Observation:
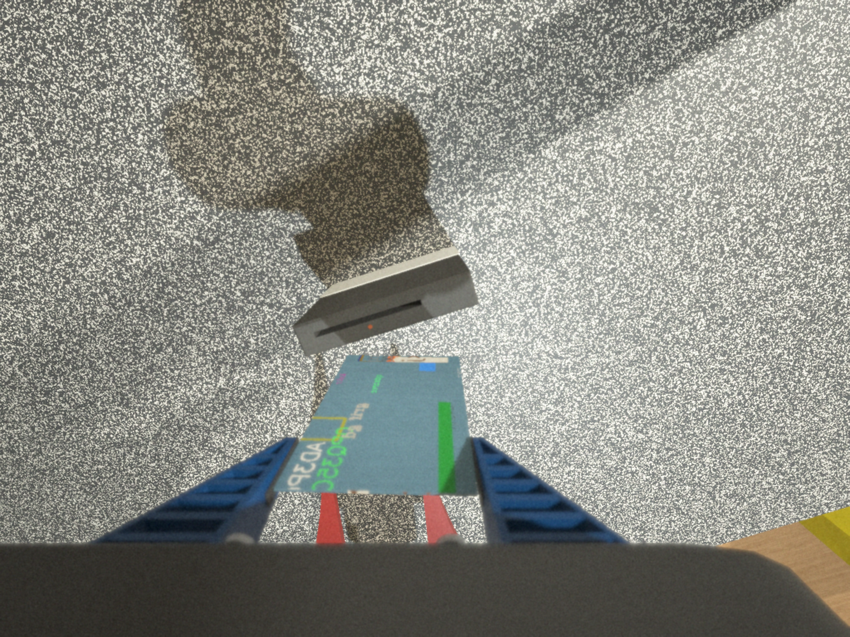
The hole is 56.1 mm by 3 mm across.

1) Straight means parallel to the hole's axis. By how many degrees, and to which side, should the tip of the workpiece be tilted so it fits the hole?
2° to the left

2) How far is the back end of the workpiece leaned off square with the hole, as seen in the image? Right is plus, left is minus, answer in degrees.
-2°

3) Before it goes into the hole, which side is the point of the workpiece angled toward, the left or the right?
It's angled toward the right.

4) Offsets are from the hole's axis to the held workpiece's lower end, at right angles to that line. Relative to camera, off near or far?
Far

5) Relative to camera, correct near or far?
Near

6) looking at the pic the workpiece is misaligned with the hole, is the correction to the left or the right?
to the left

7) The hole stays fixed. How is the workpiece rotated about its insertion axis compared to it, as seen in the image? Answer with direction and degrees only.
clockwise 18 degrees

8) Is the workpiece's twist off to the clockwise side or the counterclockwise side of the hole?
clockwise
